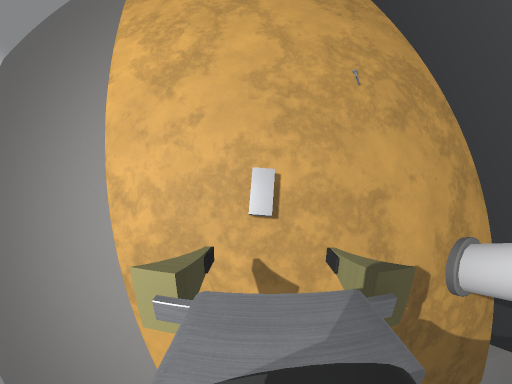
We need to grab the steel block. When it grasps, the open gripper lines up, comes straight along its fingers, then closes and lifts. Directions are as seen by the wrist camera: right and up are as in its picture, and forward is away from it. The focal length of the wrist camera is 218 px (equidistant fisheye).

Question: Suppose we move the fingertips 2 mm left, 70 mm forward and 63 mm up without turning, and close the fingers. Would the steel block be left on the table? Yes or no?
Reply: No
